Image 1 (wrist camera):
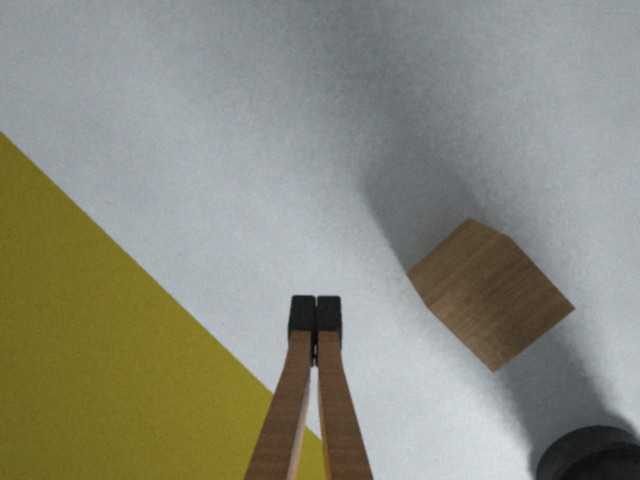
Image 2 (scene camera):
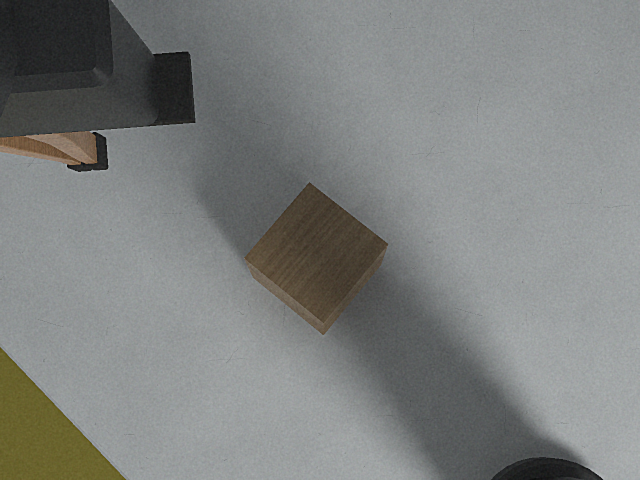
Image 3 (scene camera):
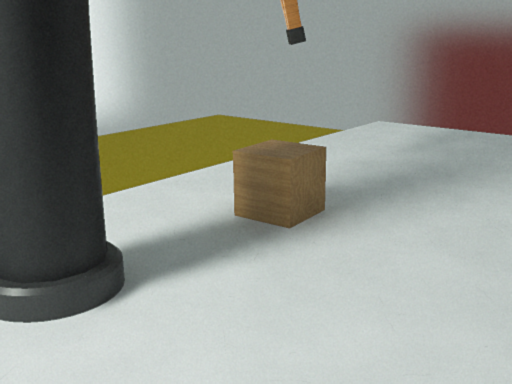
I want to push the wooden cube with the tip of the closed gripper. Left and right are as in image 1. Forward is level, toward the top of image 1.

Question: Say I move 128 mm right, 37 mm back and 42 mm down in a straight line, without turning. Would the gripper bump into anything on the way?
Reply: No
